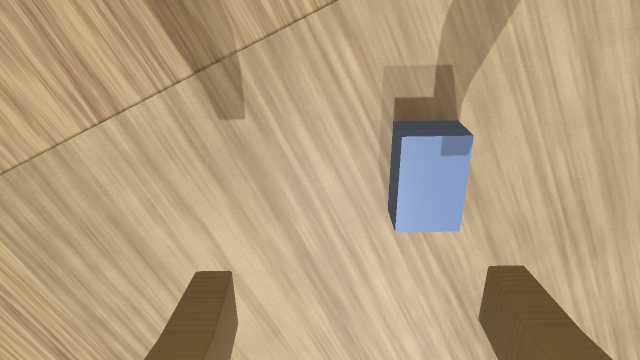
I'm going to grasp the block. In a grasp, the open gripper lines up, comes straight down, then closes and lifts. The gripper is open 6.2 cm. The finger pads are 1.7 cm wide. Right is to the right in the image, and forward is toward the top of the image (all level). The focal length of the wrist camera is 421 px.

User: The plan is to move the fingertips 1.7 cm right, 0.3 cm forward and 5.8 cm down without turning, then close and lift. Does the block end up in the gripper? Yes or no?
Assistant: Yes

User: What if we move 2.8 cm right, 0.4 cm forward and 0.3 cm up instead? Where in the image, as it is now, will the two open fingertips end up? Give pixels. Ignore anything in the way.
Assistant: [348, 295] and [606, 290]

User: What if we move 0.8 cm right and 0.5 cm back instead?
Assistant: [267, 314] and [510, 310]

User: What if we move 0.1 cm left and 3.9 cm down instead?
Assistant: [253, 218] and [438, 215]

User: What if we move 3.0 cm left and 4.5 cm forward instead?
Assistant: [68, 127] and [373, 122]

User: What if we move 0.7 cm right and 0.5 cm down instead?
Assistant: [264, 285] and [501, 280]

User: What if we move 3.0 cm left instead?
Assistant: [114, 299] and [363, 295]

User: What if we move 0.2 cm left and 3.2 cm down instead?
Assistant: [246, 230] and [440, 227]
